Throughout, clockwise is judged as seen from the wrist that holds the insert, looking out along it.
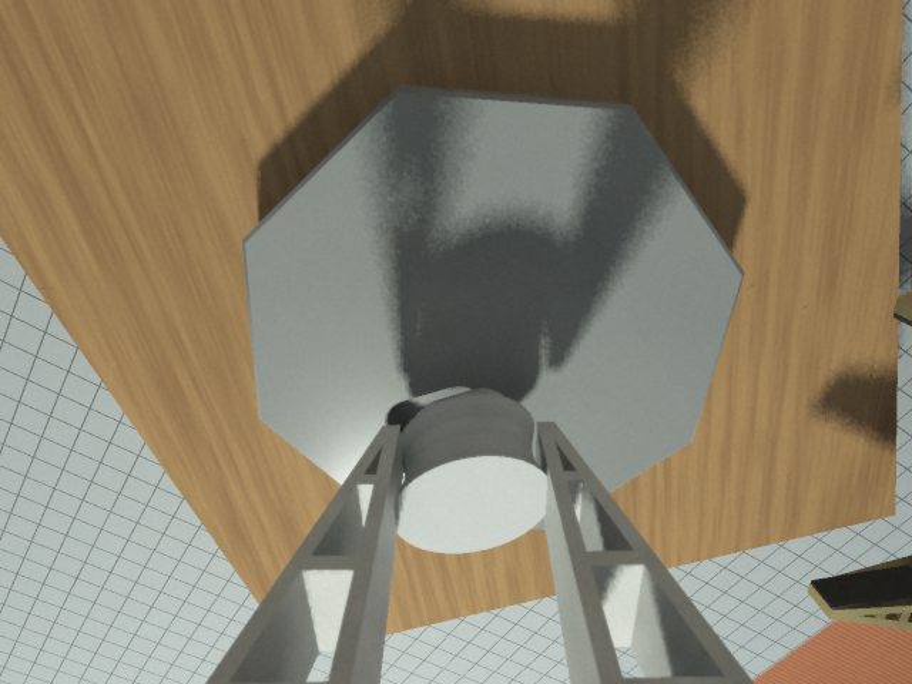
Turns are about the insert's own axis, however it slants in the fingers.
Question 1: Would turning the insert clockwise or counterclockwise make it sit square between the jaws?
Clockwise

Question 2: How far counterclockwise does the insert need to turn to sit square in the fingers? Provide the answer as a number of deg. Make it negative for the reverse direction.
-16
